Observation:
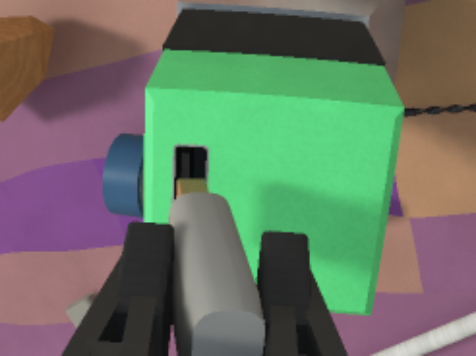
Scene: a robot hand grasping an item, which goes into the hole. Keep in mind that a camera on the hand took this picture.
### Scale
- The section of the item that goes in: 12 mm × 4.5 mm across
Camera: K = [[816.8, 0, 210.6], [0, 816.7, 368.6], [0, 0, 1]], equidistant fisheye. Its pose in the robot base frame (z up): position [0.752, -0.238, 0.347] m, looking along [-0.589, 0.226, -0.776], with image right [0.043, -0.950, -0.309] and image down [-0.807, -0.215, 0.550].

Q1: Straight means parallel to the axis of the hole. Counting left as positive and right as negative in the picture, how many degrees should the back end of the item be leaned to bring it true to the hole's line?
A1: 10°
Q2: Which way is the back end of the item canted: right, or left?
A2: It's canted right.
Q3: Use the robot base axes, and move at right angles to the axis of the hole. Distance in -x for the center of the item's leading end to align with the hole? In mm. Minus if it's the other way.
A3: -2.3
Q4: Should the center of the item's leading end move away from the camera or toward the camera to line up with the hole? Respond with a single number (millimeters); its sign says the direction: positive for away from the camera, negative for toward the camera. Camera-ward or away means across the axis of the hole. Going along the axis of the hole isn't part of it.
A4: -2.2
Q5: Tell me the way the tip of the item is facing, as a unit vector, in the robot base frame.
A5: [0.00, 0.42, -0.91]
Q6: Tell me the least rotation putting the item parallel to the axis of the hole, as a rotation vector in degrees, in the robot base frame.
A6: [-11, 0, 0]
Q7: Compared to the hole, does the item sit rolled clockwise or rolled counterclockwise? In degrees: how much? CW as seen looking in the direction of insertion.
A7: clockwise, 1°
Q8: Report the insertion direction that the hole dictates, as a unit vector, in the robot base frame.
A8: [0.00, 0.25, -0.97]
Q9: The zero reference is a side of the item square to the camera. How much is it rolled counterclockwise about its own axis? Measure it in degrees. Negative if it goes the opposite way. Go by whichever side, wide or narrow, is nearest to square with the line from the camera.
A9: -14
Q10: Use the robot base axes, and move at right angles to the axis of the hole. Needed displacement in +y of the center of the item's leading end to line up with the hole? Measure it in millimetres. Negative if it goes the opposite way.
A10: 0.6
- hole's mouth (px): (190, 181)
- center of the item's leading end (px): (189, 212)
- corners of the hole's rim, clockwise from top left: (175, 145), (207, 147), (204, 216), (173, 214)
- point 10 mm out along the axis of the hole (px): (184, 206)
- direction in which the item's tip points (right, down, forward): [-0.12, -0.59, 0.80]
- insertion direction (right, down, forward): [0.06, -0.59, 0.81]
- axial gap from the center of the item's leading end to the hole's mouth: 7.1 mm
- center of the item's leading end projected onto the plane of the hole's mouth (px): (193, 194)
